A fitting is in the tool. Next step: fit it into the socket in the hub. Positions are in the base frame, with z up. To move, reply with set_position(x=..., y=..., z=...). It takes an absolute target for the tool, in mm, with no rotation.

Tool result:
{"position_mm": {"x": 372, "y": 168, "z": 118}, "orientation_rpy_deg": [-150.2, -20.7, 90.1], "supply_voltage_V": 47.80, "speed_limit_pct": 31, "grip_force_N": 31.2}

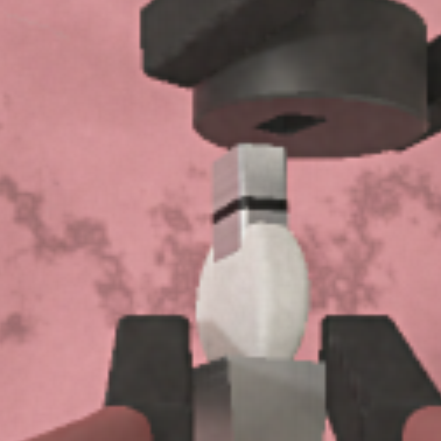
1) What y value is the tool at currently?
168 mm
